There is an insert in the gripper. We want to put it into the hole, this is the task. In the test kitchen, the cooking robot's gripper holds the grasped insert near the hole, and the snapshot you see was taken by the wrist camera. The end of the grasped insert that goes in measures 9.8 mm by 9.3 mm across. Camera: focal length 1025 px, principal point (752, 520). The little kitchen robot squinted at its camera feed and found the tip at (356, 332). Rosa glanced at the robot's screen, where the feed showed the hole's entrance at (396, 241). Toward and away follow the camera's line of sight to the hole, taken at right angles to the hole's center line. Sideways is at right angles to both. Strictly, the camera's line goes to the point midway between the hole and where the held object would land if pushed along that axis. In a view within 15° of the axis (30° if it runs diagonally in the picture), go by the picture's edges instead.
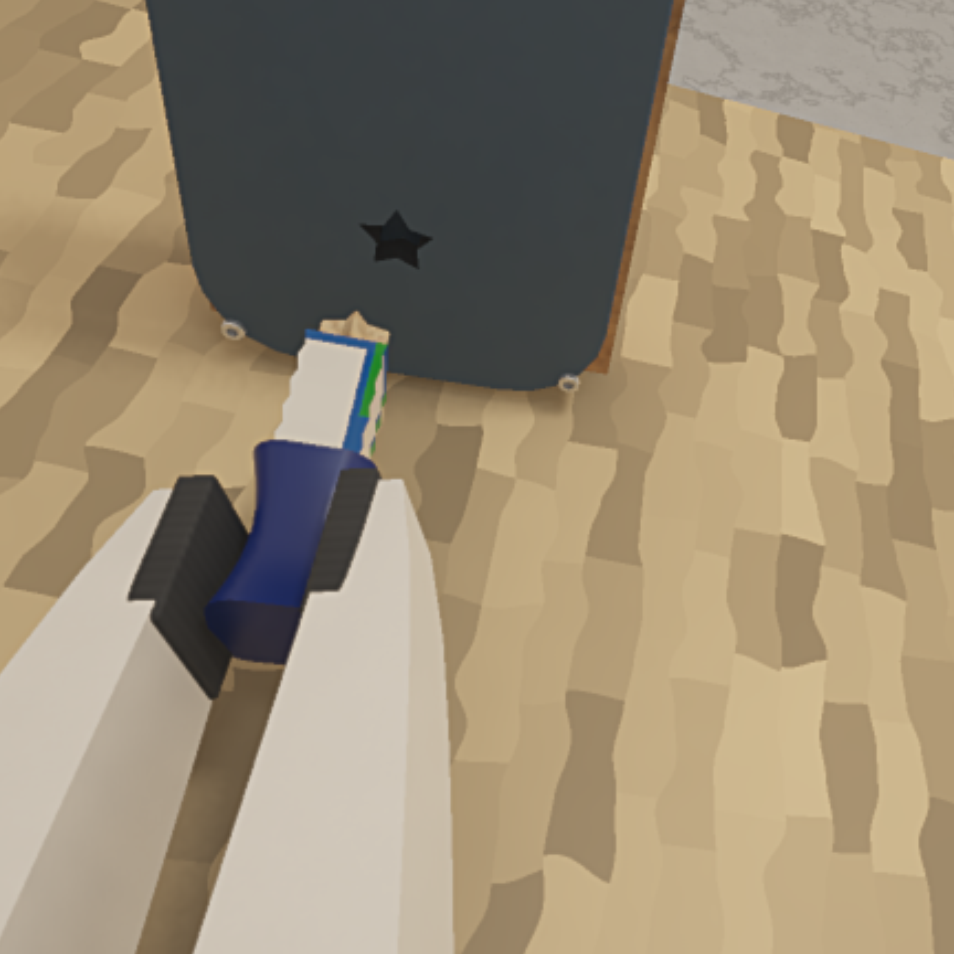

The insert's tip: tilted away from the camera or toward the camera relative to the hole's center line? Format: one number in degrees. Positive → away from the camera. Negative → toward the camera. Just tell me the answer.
-7
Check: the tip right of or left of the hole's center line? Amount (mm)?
Left, 1.8 mm
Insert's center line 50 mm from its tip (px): (282, 618)
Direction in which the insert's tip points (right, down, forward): [-0.02, -0.84, 0.55]
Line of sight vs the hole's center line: 38 degrees
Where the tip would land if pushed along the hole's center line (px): (386, 236)
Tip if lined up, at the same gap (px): (368, 336)
